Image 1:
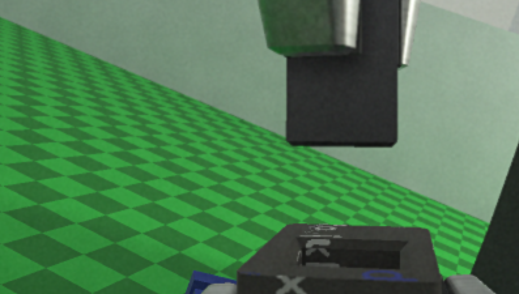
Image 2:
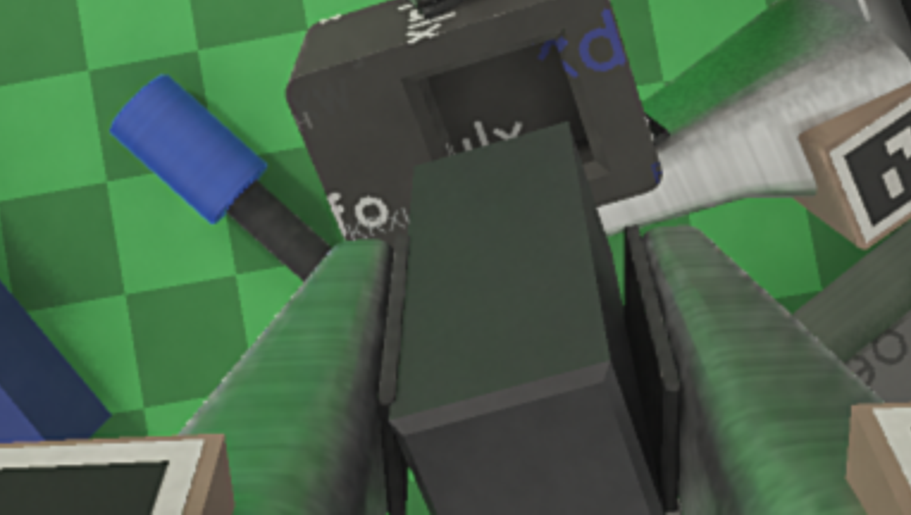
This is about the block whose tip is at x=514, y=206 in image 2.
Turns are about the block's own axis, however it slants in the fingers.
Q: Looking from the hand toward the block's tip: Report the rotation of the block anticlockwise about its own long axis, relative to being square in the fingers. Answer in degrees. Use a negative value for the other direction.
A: +15.6
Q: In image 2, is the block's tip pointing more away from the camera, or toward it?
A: Away
